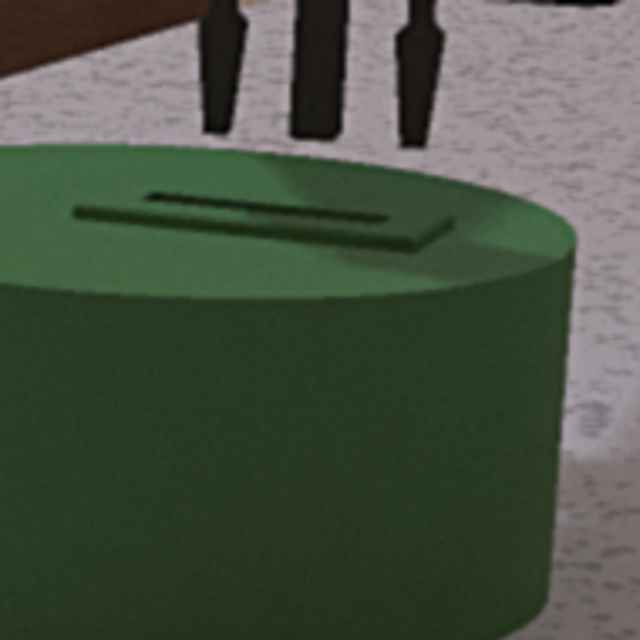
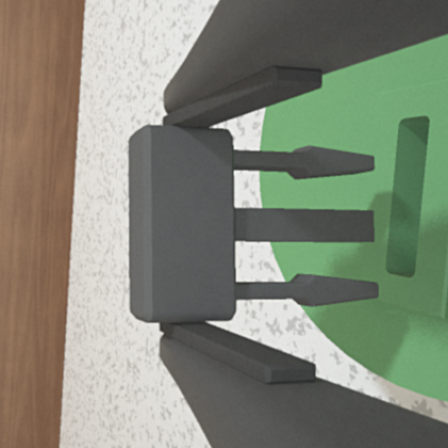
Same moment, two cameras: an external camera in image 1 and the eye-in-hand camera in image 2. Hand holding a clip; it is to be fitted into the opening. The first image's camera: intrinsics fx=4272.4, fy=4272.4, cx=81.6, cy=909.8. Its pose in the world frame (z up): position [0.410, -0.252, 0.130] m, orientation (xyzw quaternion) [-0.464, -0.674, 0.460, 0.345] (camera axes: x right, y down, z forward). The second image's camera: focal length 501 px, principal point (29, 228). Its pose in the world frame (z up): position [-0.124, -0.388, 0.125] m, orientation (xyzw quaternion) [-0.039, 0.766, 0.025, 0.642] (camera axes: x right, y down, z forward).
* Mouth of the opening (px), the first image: (264, 207)
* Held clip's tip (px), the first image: (315, 139)
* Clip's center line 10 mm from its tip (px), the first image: (320, 48)
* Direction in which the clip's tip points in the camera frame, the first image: [-0.04, 0.94, 0.34]
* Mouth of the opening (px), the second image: (406, 197)
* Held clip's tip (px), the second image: (364, 226)
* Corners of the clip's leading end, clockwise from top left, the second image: (350, 160), (374, 154), (378, 298), (354, 295)
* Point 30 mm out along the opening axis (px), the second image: (254, 193)
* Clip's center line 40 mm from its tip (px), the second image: (151, 223)
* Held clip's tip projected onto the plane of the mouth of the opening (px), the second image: (403, 227)
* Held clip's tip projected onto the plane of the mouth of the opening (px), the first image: (311, 212)

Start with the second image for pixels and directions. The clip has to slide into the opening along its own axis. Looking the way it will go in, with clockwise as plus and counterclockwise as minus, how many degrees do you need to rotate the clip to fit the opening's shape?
+8°

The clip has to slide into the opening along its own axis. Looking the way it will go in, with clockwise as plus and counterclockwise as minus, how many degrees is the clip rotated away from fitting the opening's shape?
-8°

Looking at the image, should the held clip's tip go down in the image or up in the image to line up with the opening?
Up

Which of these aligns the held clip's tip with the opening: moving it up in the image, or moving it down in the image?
Up

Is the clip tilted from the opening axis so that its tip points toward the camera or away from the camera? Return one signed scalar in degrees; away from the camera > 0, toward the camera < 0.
0

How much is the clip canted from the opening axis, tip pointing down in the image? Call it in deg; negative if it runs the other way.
0

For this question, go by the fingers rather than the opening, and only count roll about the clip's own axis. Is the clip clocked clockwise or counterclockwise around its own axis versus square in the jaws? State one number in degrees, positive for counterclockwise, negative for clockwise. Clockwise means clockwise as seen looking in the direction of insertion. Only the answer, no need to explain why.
4

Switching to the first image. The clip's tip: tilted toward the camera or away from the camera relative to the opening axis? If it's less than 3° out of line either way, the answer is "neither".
neither
